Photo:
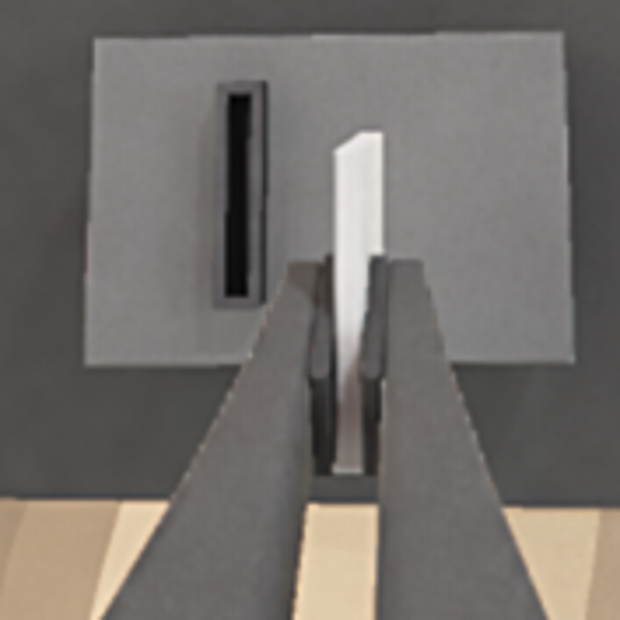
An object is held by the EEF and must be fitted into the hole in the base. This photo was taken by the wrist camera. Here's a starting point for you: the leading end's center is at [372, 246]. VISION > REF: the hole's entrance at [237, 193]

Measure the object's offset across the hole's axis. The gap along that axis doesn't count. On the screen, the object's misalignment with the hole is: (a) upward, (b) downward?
(b) downward
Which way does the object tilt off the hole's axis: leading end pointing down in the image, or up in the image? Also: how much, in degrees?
Up, 1°
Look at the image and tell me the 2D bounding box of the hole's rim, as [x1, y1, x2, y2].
[223, 92, 251, 297]
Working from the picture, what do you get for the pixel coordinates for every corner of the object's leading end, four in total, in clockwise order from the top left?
[362, 132], [382, 132], [383, 362], [363, 362]
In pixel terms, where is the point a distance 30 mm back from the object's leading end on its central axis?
[350, 304]
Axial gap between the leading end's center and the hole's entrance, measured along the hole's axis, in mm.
Unclear from nearly end-on: probably 11 to 26 mm. A look from the side would settle it.
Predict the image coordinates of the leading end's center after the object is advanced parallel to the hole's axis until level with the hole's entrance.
[384, 226]
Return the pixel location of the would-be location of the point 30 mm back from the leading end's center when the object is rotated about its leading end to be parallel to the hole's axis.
[343, 296]
